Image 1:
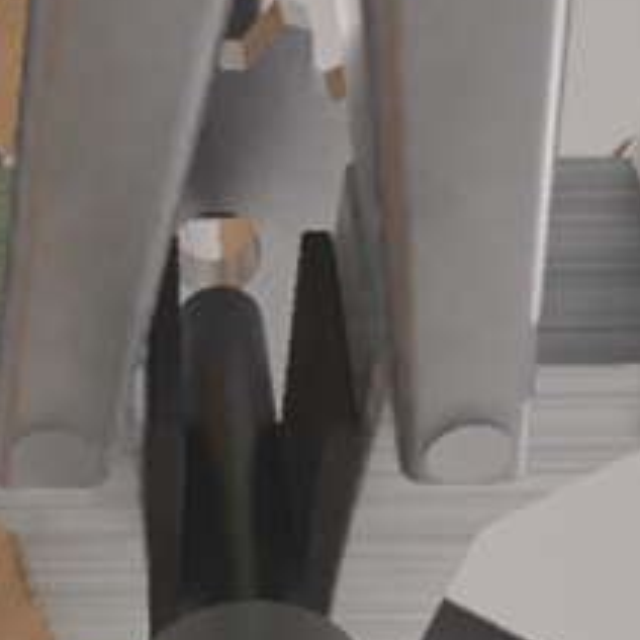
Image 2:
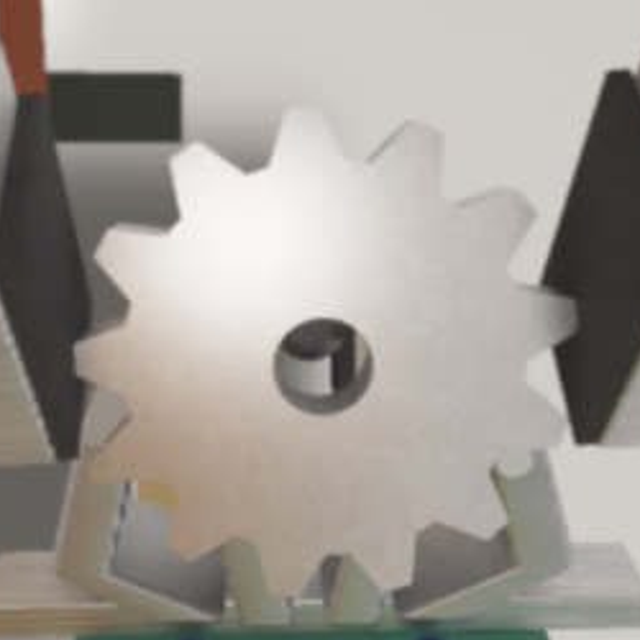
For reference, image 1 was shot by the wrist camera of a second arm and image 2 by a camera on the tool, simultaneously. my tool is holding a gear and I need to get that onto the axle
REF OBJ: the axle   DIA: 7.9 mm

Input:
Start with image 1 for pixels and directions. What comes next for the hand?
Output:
It's lined up and straight, so guide it straight on.
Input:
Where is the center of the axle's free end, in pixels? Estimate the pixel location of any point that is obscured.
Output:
(217, 316)
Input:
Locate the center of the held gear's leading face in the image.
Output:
(216, 254)
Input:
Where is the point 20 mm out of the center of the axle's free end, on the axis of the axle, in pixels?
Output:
(209, 217)
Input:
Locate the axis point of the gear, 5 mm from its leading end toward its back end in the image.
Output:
(214, 231)
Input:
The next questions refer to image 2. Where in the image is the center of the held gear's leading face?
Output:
(319, 349)
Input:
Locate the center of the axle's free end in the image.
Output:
(310, 327)
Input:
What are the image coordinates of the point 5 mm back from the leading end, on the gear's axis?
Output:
(321, 360)
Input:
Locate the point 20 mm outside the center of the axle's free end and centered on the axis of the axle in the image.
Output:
(319, 368)
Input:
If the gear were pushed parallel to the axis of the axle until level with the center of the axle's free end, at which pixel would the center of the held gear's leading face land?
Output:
(313, 327)
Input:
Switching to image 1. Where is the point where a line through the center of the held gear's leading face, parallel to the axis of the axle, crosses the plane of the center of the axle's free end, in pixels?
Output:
(221, 316)
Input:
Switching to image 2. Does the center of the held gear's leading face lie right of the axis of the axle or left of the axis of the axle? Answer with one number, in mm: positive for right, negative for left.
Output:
0
